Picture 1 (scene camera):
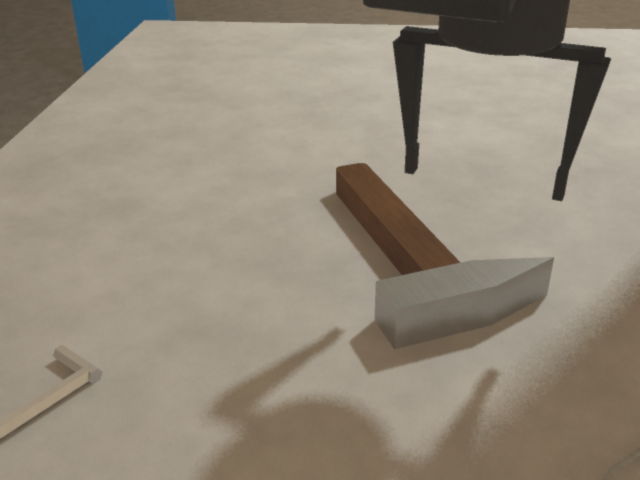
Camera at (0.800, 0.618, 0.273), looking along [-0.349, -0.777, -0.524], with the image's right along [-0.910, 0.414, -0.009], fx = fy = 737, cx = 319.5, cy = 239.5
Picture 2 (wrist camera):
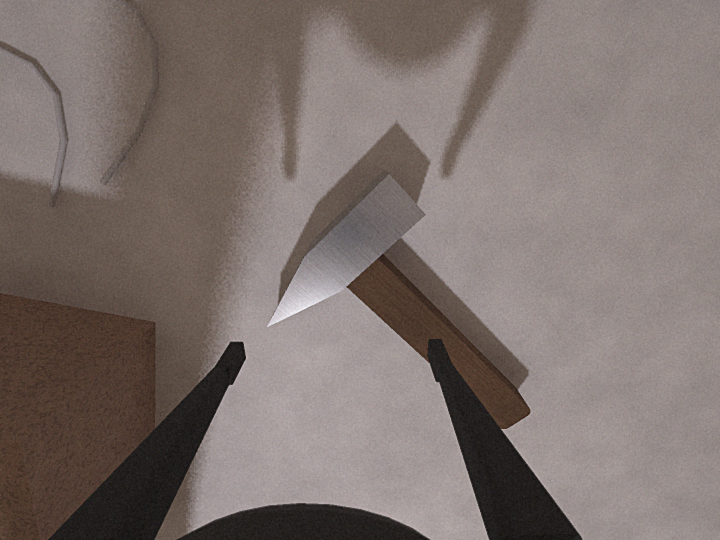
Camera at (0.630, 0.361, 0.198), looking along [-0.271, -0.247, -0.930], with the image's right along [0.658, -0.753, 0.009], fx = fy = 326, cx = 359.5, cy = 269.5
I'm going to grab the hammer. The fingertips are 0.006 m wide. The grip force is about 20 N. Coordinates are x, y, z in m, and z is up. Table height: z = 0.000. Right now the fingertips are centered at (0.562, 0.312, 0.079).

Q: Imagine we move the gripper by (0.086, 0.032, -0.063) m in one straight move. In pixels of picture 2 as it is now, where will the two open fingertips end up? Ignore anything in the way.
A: (326, 138) and (478, 136)

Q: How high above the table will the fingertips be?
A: 0.015 m

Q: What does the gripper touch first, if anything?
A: Nothing

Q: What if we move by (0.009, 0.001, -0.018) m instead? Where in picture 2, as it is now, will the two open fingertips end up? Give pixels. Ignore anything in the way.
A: (267, 314) and (432, 312)

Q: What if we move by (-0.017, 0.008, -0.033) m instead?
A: (234, 325) and (382, 323)

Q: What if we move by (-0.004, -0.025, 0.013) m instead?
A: (281, 406) and (469, 404)

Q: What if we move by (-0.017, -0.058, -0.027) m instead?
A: (329, 397) and (468, 395)
